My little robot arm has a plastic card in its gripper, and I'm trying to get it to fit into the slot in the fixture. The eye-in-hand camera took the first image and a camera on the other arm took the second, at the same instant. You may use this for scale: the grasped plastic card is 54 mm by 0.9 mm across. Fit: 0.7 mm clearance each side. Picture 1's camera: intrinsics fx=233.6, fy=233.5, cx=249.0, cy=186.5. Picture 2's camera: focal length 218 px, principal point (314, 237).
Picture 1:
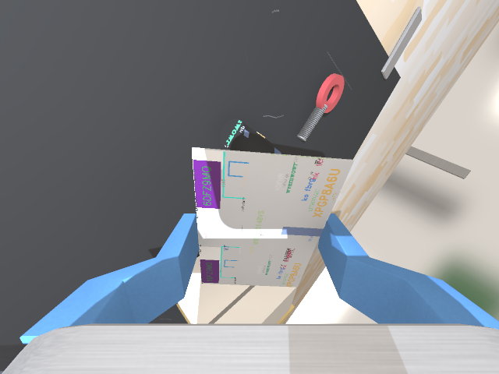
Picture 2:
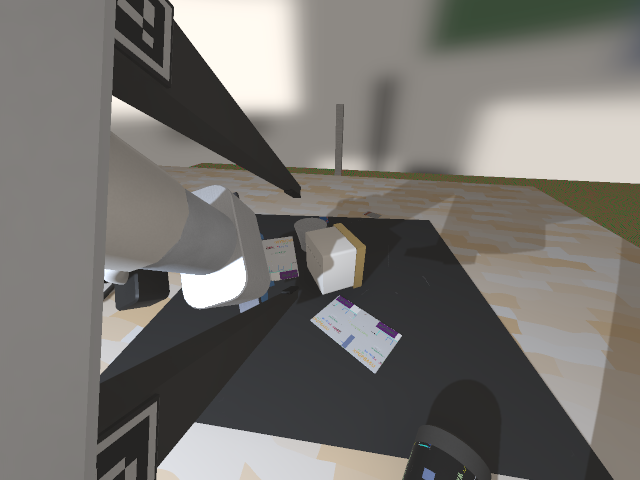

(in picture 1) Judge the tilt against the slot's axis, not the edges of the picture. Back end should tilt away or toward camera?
toward
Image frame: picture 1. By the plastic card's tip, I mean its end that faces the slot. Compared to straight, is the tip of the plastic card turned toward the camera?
Yes
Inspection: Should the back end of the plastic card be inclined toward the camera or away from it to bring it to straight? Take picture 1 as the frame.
The back end should be inclined 4° toward the camera.
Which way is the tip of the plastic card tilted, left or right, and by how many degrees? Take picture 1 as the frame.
Left, 5 degrees
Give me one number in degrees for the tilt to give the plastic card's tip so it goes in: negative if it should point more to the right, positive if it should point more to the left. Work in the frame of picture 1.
-5°
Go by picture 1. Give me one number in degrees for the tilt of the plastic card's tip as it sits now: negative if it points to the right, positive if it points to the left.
+5°
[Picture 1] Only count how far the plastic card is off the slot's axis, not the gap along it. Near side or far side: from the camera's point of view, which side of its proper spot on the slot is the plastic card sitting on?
Near side
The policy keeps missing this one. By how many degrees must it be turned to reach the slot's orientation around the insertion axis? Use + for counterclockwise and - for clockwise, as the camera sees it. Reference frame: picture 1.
42°
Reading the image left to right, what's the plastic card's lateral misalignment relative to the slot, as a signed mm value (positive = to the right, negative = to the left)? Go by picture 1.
+4.1 mm
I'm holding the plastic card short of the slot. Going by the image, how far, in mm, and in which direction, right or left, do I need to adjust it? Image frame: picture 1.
4.1 mm, left
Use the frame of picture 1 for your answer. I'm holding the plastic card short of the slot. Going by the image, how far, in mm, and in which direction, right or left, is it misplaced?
4.1 mm, right
